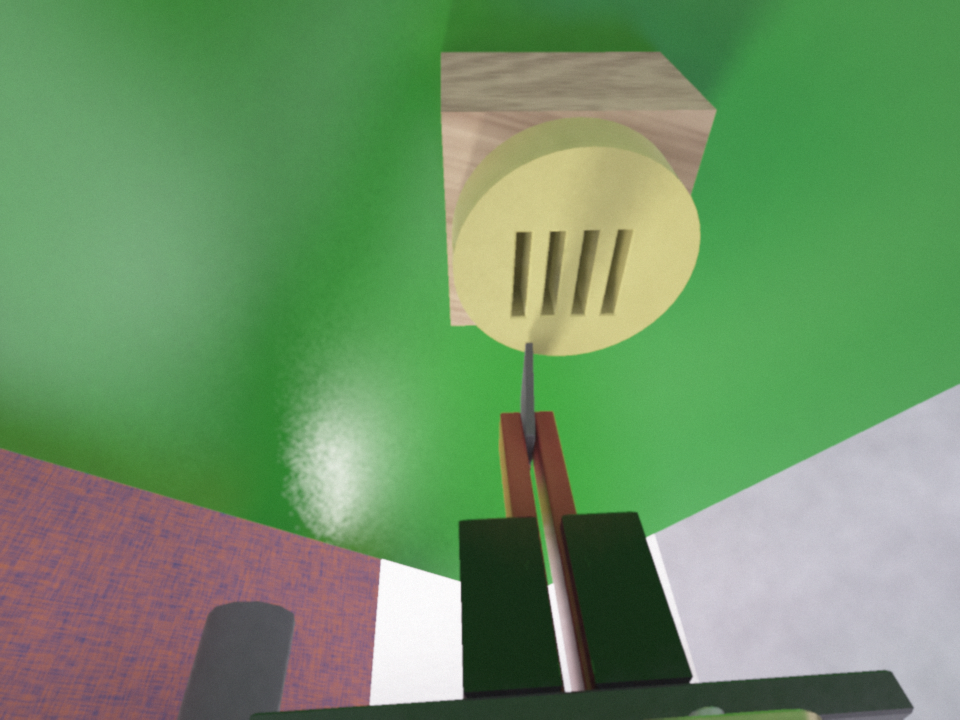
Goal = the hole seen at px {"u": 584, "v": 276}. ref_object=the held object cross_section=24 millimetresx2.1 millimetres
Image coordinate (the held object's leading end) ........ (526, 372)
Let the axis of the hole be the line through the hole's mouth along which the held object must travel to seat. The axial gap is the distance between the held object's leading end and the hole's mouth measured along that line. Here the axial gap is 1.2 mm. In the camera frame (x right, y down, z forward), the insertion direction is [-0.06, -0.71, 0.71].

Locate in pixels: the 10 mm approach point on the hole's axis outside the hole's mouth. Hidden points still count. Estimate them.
(592, 301)
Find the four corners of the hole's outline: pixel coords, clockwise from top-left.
(584, 231), (600, 230), (585, 315), (571, 315)
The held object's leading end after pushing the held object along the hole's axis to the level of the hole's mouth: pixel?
(525, 369)
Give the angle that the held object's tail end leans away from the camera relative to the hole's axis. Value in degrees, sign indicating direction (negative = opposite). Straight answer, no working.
-2
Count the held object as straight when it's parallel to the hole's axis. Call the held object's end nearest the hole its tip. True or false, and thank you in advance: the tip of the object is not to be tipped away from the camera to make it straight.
True
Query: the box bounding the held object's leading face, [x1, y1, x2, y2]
[520, 341, 533, 399]
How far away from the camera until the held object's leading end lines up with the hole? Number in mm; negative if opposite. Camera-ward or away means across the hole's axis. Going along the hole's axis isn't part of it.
-28.4
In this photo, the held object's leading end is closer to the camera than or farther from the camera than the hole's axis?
farther
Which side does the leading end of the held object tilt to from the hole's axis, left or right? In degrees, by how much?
6° right
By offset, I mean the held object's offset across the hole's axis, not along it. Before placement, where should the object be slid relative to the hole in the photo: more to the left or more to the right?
It should be slid more to the right.
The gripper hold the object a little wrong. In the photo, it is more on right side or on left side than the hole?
Left side
